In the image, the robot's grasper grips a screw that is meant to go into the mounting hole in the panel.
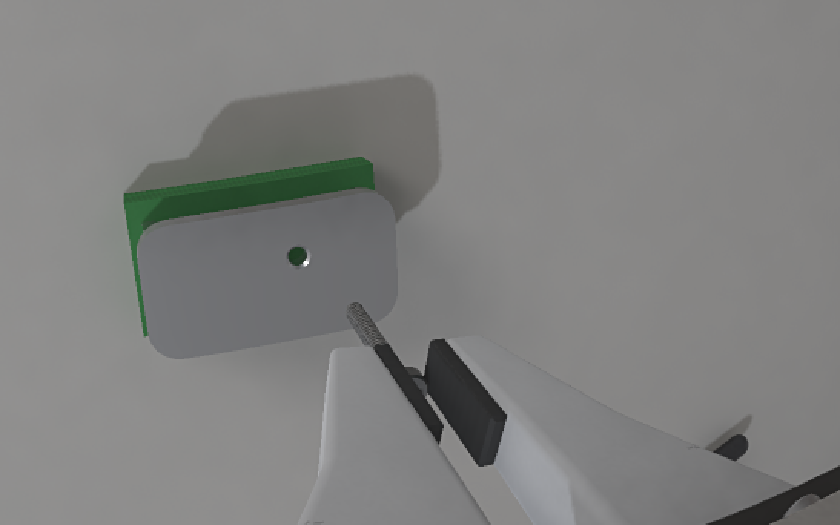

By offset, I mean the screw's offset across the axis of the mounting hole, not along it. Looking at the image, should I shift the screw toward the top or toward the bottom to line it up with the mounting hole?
Shift it toward the bottom of the image.
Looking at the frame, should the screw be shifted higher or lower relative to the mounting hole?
Lower
